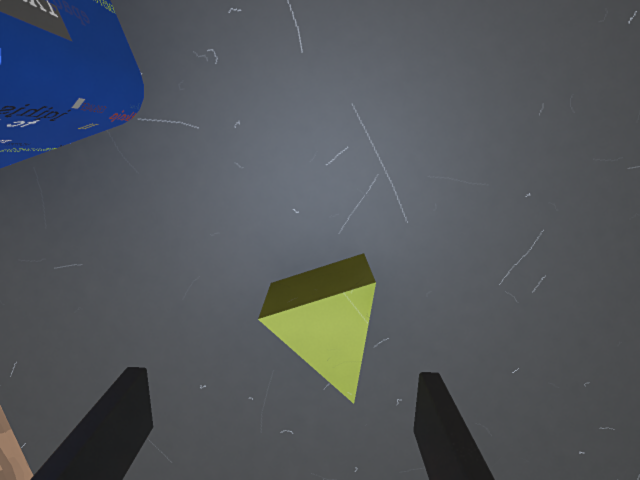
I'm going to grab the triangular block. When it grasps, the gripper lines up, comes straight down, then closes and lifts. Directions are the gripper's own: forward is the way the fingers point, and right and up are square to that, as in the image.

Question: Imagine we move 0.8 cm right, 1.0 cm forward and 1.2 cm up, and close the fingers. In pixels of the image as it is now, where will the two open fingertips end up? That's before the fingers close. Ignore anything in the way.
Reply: (184, 346) and (432, 351)

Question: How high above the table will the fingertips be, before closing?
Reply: 4.4 cm

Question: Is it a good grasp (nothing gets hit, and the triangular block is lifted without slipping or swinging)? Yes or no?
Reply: No

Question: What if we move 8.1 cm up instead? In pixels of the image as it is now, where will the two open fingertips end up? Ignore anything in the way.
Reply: (123, 136) and (440, 143)
